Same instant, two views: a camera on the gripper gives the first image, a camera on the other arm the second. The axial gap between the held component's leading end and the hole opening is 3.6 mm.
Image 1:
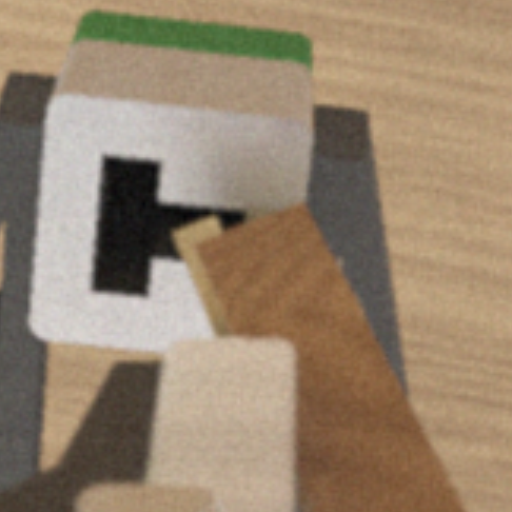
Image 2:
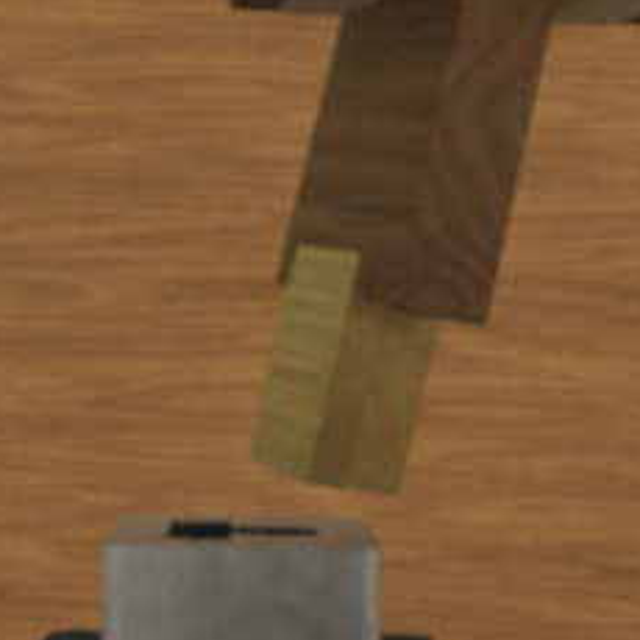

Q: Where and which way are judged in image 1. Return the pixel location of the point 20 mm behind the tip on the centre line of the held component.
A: (315, 384)
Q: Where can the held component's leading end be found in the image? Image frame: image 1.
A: (256, 262)
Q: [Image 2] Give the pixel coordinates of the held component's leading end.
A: (332, 482)
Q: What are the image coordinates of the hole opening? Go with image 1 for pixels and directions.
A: (169, 231)
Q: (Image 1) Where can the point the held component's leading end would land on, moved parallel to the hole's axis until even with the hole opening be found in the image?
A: (257, 244)
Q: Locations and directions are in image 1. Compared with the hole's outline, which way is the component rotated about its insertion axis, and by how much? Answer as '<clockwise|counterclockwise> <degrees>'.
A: counterclockwise 25
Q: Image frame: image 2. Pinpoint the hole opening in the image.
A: (243, 530)
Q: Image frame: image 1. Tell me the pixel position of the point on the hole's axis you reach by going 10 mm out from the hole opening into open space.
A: (160, 283)
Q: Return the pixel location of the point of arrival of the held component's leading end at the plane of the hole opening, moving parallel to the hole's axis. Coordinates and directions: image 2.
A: (331, 532)
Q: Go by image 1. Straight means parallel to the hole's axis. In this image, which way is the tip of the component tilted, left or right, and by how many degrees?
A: Left, 12 degrees
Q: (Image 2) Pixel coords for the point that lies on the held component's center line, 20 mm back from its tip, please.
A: (397, 208)
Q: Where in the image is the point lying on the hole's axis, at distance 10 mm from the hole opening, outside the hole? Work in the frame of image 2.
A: (245, 391)
